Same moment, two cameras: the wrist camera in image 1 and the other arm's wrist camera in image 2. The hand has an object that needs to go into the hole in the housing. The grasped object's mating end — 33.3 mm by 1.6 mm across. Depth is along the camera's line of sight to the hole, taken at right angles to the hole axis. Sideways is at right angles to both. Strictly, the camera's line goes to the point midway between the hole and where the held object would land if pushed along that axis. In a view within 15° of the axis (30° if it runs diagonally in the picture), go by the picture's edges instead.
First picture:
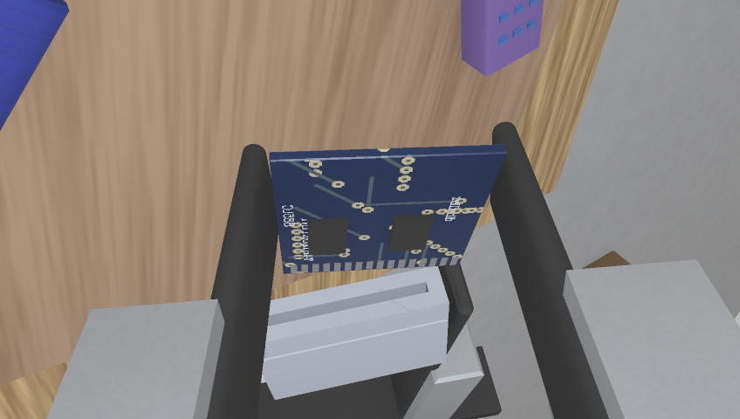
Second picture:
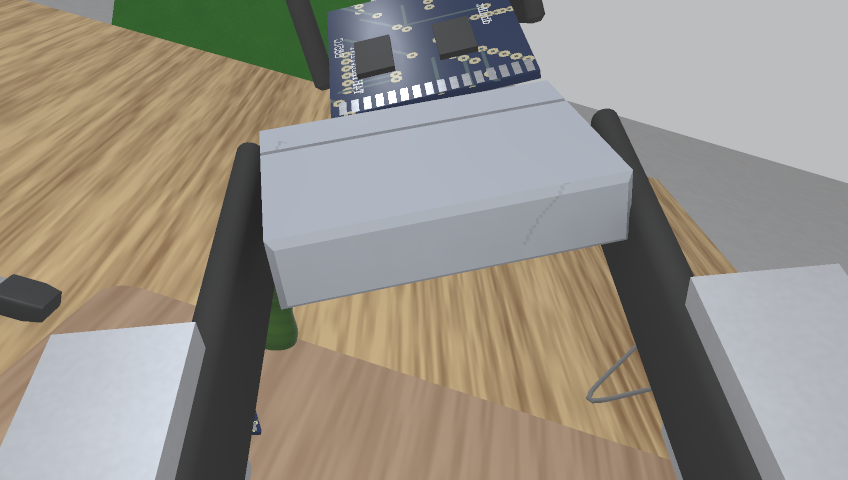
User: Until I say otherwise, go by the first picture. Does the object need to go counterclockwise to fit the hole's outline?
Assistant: Yes
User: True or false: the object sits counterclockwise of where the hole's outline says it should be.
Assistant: False.
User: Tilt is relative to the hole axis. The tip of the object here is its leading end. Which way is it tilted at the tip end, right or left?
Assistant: left
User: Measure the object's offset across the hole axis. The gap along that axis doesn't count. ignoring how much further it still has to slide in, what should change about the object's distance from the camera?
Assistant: make it closer
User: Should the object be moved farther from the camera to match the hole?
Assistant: No
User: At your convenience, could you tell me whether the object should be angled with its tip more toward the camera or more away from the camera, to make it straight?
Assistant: Toward
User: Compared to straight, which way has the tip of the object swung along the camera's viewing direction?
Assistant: Away from the camera
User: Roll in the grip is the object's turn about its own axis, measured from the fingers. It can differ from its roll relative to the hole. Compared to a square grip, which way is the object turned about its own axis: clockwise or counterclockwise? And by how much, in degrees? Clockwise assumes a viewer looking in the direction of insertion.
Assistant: counterclockwise, 1°
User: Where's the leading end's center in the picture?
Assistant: (371, 266)
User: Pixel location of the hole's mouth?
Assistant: (345, 304)
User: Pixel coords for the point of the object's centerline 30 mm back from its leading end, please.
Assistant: (384, 183)
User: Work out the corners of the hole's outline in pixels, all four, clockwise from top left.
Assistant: (262, 316), (426, 281), (428, 291), (263, 327)
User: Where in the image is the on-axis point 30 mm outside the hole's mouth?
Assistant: (328, 217)
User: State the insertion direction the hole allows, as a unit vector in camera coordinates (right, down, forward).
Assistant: [0.07, 0.60, 0.80]
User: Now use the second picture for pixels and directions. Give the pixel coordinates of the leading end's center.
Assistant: (435, 99)
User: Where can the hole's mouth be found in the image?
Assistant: (409, 134)
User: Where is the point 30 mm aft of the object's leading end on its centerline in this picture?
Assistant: (416, 14)
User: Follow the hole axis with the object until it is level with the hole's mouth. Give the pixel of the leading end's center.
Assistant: (452, 128)
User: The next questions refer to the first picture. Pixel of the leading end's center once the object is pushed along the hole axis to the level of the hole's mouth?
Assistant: (375, 296)
